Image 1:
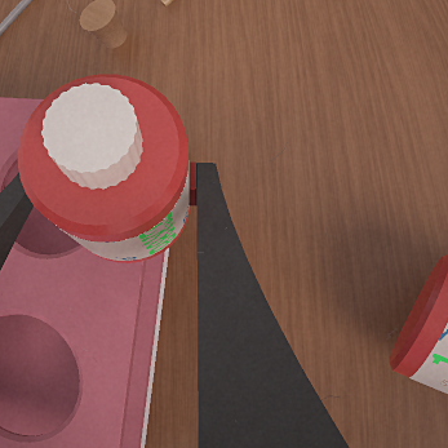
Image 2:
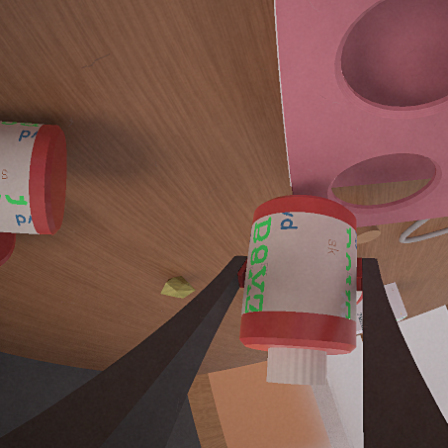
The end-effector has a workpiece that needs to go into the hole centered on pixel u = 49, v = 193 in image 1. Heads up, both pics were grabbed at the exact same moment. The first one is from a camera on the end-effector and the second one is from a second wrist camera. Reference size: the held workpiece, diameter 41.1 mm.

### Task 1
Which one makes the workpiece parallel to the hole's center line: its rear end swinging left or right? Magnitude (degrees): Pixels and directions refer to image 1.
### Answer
9° left
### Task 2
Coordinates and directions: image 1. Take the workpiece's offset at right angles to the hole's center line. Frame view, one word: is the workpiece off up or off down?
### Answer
down
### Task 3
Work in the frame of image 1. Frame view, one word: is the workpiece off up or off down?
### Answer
down
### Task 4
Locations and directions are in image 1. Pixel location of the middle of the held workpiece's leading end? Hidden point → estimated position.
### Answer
(128, 203)
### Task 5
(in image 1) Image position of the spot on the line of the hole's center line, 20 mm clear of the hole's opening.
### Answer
(25, 176)
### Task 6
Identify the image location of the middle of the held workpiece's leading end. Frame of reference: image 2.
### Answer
(305, 217)
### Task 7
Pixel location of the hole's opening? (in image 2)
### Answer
(385, 187)
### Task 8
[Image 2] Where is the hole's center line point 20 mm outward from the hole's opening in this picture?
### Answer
(394, 229)
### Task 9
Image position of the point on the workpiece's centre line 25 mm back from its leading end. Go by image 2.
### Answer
(301, 277)
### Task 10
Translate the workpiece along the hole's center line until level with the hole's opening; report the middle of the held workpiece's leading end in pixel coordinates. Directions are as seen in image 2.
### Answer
(302, 191)
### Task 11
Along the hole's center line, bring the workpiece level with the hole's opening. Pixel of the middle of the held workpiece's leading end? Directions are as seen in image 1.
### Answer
(137, 211)
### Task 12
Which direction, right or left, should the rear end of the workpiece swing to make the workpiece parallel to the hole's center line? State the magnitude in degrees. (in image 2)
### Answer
9° right
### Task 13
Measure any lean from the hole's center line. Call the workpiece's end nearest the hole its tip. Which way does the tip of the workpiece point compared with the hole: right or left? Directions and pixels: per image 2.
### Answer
Right
